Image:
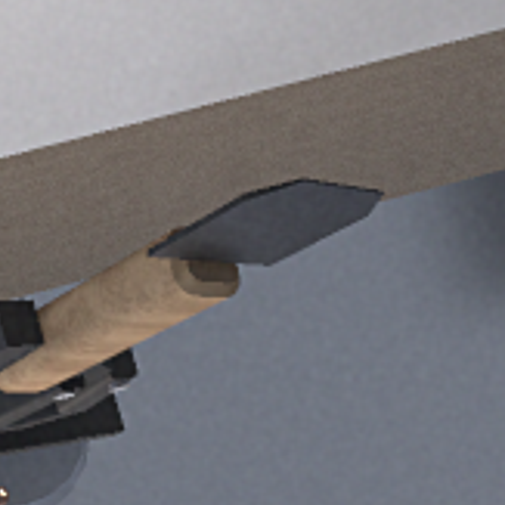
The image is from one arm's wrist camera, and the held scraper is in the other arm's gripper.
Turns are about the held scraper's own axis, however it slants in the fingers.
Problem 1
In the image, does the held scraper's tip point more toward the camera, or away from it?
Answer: toward

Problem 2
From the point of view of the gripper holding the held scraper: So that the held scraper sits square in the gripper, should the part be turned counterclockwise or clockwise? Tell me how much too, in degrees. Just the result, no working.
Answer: clockwise, 5°

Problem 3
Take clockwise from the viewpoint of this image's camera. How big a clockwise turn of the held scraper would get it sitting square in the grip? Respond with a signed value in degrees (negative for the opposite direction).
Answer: -5
